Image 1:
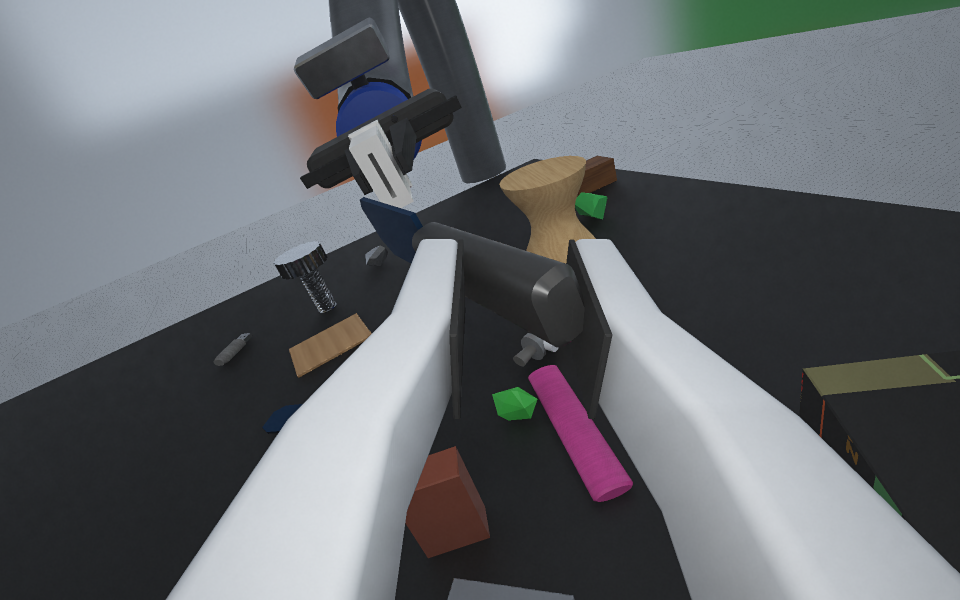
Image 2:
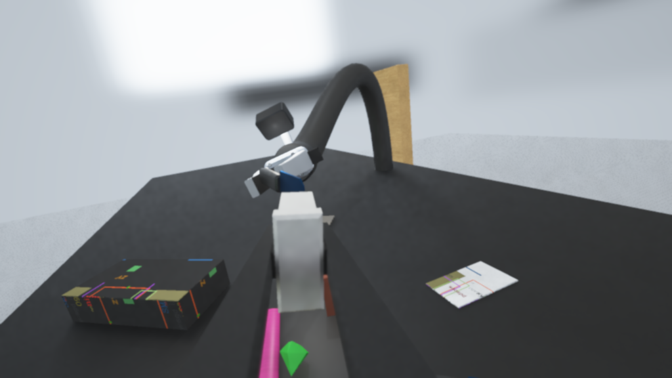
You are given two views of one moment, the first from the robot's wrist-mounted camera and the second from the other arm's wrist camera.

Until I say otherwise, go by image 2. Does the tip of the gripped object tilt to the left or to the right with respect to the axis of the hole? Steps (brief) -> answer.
Tip at (304, 195)
50 mm back along its center line: (282, 184)
If it were straight, that would be at (302, 182)
The difference has a component of 19.7 px to the left
At about 1.08 px/mm, that's 19.7 / 1.08 = 18.2 mm
Its tail end leans asin(18.2 / 50) = 21° that way, so its tip points to the right
Answer: Right
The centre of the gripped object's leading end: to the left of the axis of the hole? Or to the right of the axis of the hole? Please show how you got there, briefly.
Tip at (304, 195), hole at (298, 227)
Gap along the axis ≈ 69.4 mm
Pushed straight in, it lands at (308, 226)
Its miss has a component of 10.4 px to the right
Scale that way ≈ 1.86 px/mm
Offset = 10.4 / 1.86 = 5.6 mm
Answer: Right
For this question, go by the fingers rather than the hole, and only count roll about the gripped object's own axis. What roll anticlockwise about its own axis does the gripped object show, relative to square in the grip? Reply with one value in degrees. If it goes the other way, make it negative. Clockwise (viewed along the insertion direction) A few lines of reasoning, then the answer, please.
Across its tip, its midline runs from (304, 186) to (304, 204)
Square in the fingers, that would run from (299, 188) to (308, 203)
So it's rolled about 28° anticlockwise
Answer: 28
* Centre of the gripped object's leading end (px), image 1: (372, 223)
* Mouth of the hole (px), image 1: (382, 176)
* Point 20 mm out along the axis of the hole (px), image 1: (383, 185)
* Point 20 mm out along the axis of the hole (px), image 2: (297, 215)
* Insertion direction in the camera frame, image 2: [0.12, 0.23, -0.96]
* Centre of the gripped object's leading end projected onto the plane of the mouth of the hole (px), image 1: (373, 181)
